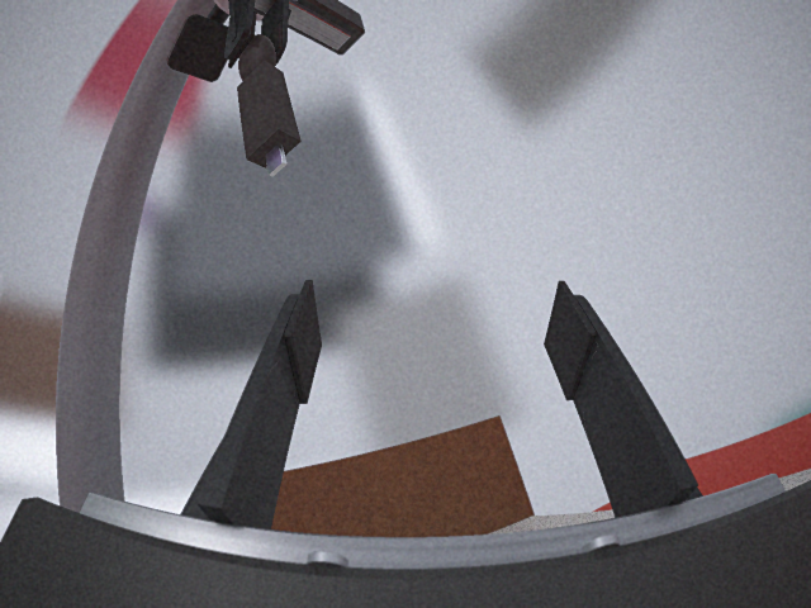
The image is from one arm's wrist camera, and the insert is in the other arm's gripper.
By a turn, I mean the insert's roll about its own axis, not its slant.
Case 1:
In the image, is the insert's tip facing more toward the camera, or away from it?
Toward
